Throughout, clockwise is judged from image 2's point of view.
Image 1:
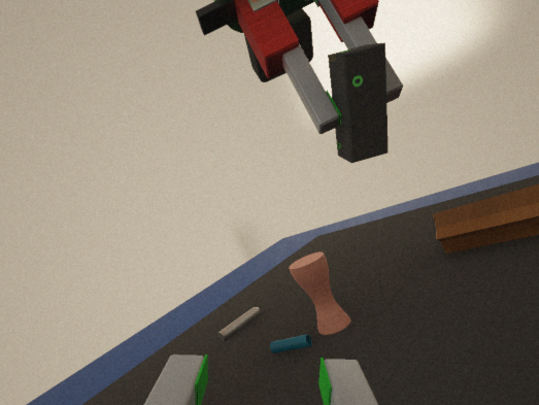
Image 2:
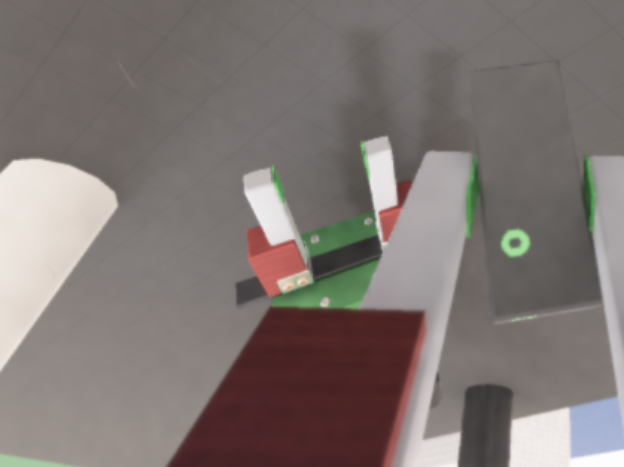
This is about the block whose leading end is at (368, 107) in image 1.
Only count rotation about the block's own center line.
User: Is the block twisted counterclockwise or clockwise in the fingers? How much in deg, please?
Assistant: counterclockwise, 10 degrees
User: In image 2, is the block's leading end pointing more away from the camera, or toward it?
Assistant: away
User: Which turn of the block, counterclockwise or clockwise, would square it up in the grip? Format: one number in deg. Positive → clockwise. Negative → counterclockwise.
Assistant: 10
